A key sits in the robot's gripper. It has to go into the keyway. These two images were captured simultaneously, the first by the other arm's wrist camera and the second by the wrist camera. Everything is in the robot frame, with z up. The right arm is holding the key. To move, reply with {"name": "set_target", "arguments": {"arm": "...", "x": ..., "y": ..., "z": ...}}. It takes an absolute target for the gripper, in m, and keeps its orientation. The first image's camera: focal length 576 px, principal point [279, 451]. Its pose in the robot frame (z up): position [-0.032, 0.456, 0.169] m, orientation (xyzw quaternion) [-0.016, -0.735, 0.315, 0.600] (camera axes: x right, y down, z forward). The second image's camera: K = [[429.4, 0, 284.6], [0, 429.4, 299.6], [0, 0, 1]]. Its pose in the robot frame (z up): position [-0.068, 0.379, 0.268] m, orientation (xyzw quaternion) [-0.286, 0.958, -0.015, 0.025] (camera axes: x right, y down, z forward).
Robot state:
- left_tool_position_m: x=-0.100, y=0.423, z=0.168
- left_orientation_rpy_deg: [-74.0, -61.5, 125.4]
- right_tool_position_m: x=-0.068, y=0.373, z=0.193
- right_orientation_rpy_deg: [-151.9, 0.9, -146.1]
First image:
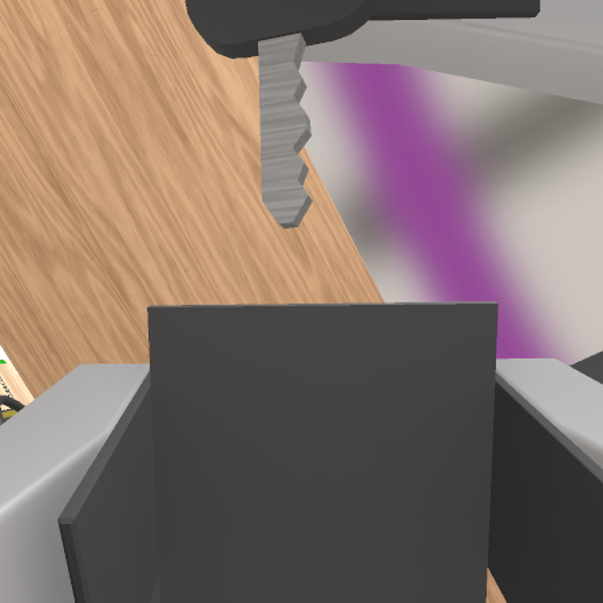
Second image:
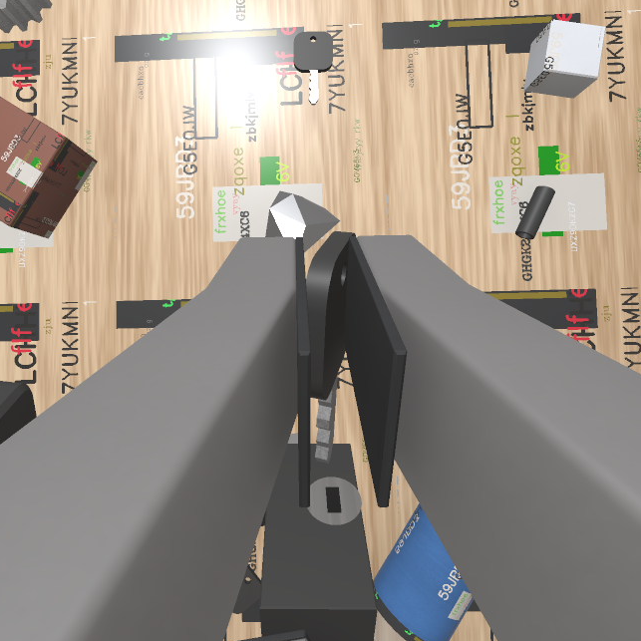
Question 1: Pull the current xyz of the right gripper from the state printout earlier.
x=-0.068, y=0.373, z=0.193

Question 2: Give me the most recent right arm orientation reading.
[-151.9, 0.9, -146.1]
